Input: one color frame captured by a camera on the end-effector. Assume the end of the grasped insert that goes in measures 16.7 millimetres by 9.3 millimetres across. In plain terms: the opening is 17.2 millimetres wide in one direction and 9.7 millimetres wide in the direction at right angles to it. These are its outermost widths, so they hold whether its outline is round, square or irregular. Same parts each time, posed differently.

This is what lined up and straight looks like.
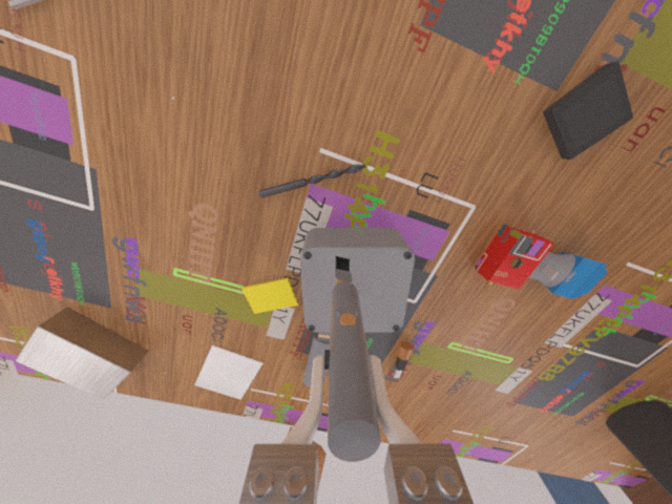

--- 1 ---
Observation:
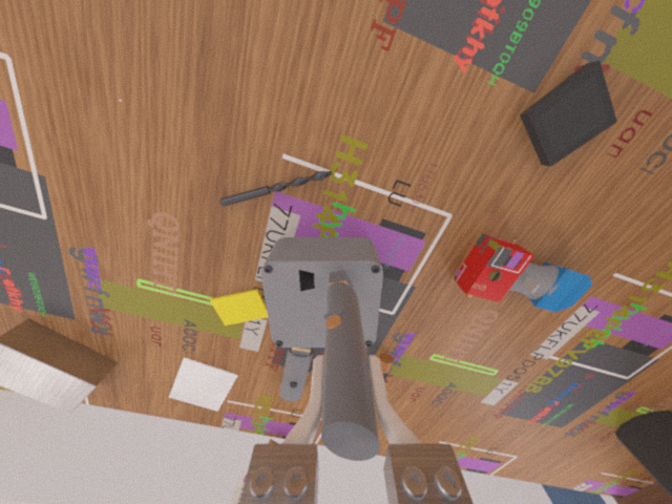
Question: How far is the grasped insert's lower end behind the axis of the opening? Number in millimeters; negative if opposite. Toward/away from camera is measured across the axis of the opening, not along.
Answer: -4.7
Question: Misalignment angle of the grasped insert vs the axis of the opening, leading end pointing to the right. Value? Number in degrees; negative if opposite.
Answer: 0
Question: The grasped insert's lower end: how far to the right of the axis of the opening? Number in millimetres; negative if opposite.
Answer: 22.2
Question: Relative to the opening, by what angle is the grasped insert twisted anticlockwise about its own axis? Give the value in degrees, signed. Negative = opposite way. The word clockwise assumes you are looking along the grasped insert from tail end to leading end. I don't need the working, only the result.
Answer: 26
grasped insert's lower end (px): (342, 277)

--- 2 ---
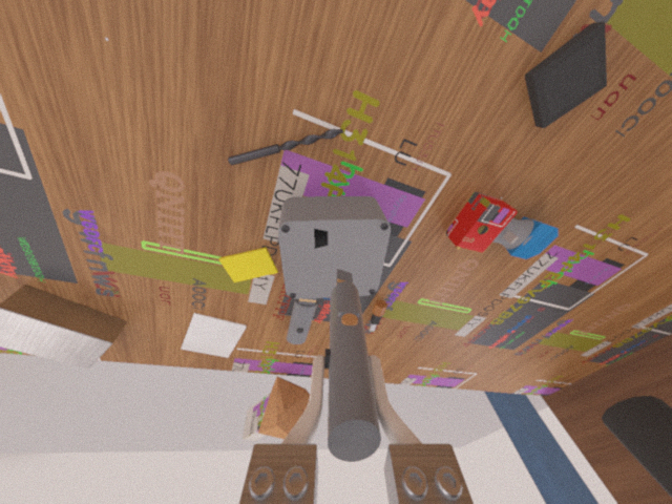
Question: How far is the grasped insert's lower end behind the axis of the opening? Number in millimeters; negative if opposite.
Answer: 12.6
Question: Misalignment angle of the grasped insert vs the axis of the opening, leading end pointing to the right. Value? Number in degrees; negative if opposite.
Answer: 4
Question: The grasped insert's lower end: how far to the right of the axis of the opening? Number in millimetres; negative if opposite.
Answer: 11.0
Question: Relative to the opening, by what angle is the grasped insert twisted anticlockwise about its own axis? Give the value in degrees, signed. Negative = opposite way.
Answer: -2
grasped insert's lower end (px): (343, 278)

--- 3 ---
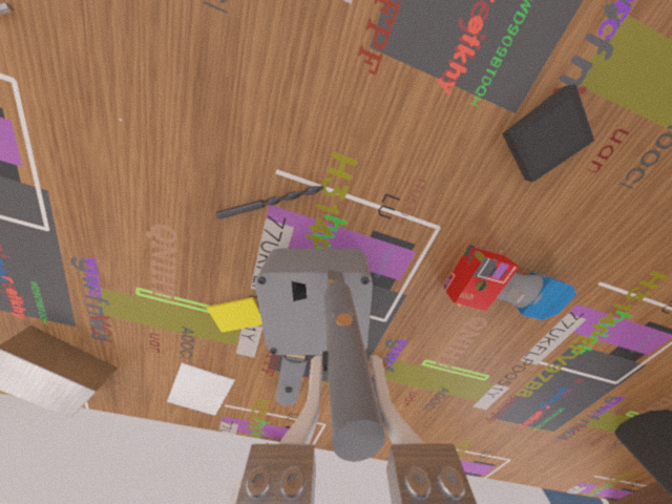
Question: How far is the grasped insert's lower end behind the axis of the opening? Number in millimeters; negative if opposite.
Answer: -15.6
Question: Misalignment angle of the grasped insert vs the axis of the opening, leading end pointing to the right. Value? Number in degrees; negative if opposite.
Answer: -4
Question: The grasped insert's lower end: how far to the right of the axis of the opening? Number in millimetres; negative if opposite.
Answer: 21.8
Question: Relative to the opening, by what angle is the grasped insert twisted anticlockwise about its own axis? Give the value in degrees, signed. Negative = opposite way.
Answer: 0
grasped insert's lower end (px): (334, 277)

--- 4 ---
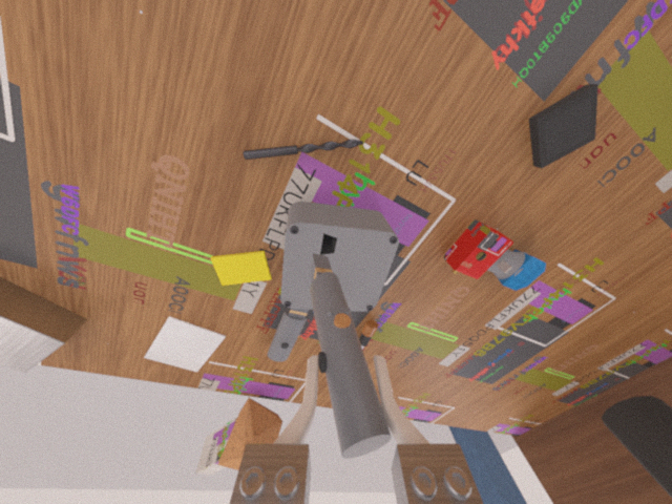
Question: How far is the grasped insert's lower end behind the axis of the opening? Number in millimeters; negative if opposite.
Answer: -1.7
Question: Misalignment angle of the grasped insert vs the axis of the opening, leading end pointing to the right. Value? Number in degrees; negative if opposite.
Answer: -6
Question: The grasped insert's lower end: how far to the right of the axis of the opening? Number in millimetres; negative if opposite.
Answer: -8.1
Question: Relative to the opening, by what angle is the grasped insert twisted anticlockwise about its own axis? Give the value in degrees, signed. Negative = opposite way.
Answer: 2
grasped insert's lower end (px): (317, 261)

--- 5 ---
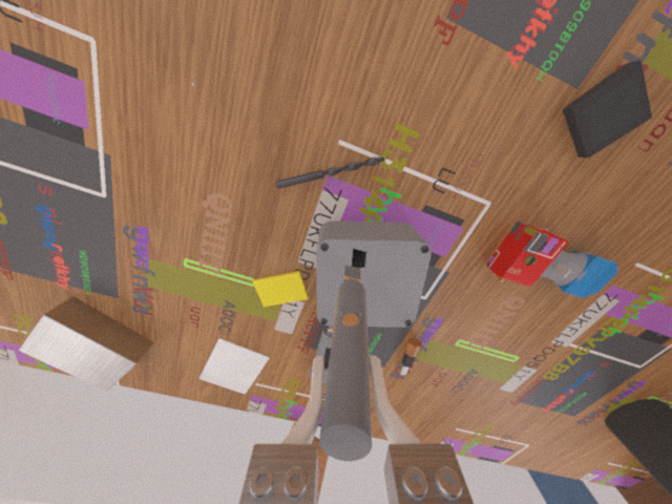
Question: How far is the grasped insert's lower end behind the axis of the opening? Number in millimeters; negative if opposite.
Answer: 0.6
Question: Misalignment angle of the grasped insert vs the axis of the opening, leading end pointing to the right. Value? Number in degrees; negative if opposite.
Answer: 6
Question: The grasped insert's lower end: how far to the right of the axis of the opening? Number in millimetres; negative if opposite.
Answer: -5.7
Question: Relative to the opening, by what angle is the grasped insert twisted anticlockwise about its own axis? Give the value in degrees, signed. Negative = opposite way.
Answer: 1
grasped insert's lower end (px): (352, 274)

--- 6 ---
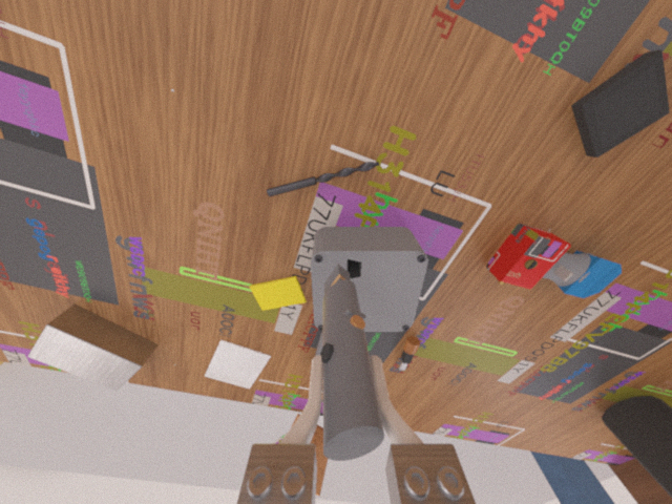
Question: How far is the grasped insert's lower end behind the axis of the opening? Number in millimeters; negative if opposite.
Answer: -4.9
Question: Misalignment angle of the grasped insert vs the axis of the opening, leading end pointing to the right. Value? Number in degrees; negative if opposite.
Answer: -2
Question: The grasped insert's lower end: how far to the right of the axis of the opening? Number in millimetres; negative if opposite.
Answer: -11.0
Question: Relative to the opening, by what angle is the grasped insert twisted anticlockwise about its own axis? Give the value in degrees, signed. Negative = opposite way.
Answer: -30
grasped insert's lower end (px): (337, 273)

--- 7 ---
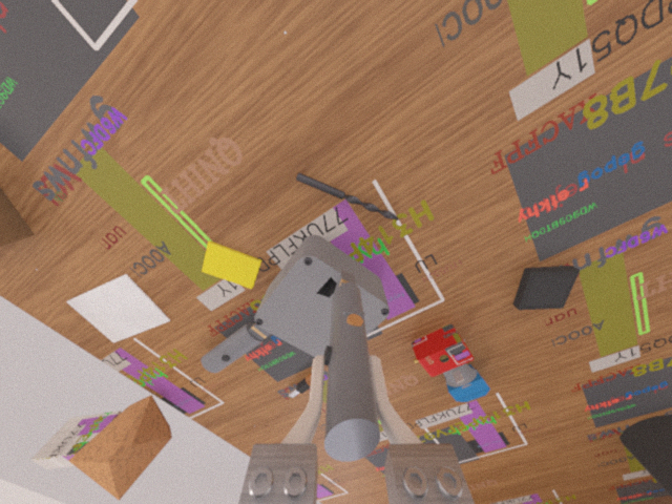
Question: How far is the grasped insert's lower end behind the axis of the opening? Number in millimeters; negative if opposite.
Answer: -12.7
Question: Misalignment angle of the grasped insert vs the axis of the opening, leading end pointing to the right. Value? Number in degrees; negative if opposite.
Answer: 0
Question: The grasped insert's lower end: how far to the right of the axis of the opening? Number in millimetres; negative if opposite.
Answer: 10.5
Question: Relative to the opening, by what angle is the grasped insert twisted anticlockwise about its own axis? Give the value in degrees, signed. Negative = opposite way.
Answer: 23
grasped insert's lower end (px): (345, 279)
